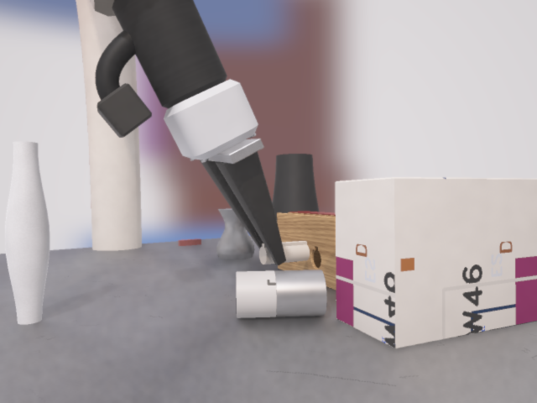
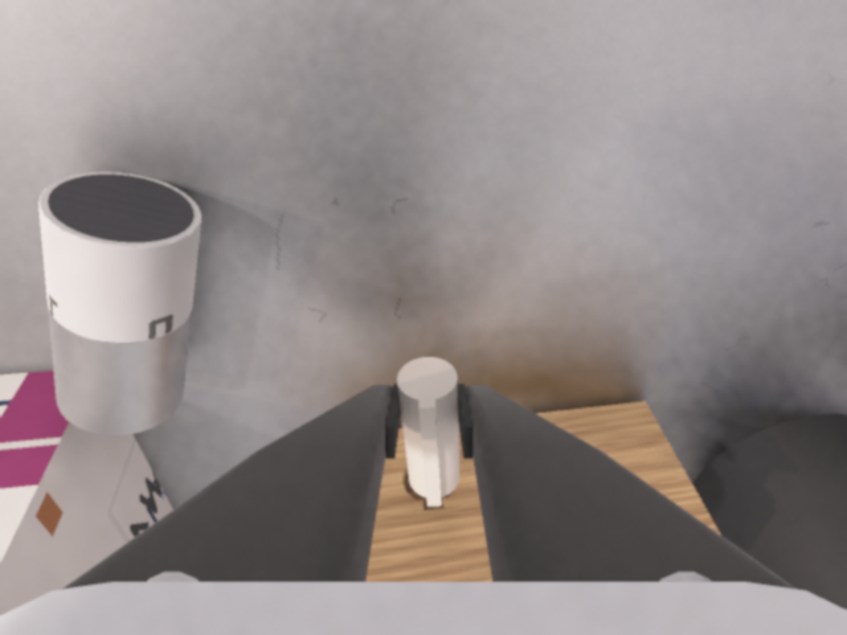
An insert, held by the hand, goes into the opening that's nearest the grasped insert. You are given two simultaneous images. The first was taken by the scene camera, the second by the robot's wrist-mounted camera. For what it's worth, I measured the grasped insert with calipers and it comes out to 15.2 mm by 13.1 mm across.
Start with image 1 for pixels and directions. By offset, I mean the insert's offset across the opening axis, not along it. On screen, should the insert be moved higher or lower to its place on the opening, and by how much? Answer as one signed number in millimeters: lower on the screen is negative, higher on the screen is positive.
-5.9 mm

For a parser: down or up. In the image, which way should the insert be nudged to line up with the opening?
down

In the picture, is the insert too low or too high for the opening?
It's too high in the picture.

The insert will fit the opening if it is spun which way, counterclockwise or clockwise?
counterclockwise
